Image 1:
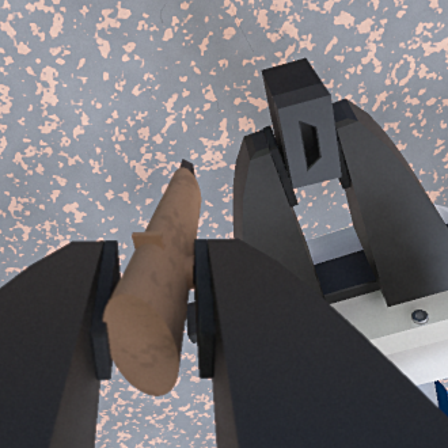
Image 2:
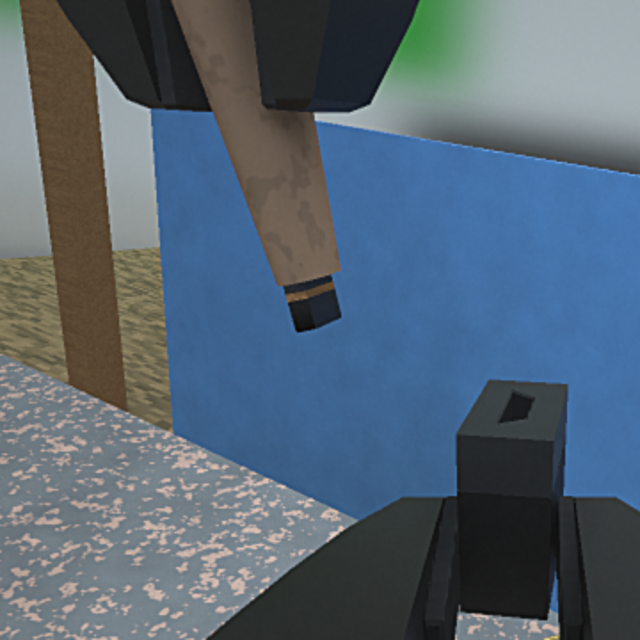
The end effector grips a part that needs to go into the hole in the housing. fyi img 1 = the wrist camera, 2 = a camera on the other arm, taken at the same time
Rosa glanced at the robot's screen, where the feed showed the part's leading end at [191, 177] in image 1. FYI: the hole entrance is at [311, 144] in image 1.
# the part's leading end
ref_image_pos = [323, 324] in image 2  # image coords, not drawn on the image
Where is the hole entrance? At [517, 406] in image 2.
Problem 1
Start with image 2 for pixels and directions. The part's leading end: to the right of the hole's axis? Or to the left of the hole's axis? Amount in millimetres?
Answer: 25.9 mm left

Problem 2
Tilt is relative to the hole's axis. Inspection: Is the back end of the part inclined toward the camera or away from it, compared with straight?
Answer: The back end is inclined 4° away from the camera.

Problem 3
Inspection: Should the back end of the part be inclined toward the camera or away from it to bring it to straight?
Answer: The back end should be inclined 4° toward the camera.

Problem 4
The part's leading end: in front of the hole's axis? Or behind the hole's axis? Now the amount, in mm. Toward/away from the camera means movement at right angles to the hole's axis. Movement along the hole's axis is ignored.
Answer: 12.3 mm behind

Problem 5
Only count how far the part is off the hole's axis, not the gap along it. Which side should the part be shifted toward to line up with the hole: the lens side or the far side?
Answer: the lens side

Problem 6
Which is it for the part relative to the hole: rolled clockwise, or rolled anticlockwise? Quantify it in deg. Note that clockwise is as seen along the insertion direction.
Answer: 7 degrees clockwise

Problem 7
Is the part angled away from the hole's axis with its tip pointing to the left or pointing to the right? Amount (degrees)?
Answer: 10 degrees right

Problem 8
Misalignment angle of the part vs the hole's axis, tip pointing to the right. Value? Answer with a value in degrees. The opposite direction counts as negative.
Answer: 10
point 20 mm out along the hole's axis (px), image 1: [332, 189]
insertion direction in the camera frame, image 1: [-0.01, -0.57, 0.82]
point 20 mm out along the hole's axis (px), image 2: [519, 254]
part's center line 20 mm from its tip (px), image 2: [283, 174]
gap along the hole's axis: 8.8 mm
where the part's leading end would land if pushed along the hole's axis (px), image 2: [328, 384]
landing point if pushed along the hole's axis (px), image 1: [189, 158]
